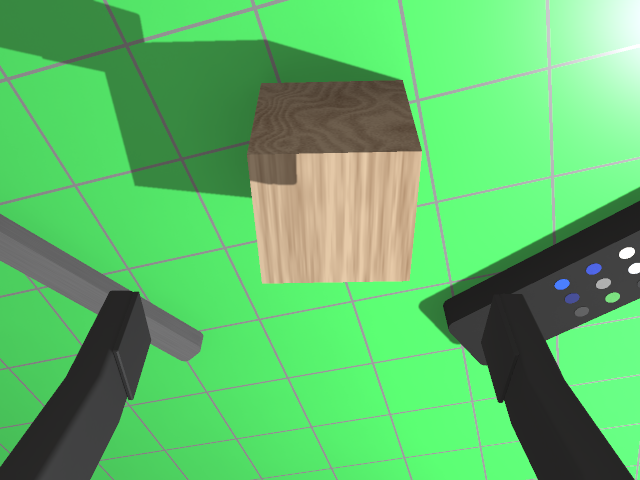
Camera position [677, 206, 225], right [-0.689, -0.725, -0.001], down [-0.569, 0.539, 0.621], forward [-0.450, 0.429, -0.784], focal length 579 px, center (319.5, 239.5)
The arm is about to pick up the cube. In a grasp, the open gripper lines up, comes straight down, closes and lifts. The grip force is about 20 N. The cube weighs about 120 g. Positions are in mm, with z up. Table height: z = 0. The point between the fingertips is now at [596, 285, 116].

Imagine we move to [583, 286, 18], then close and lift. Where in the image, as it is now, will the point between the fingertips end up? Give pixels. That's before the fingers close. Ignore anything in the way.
[338, 162]

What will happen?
It's held firmly, and lifts cleanly.

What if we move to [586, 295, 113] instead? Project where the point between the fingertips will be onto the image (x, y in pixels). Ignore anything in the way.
[317, 343]

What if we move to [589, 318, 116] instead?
[251, 382]

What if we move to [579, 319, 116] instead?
[274, 397]

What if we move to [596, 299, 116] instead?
[280, 341]

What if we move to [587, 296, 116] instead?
[309, 351]

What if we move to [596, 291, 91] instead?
[304, 266]

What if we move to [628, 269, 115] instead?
[270, 211]
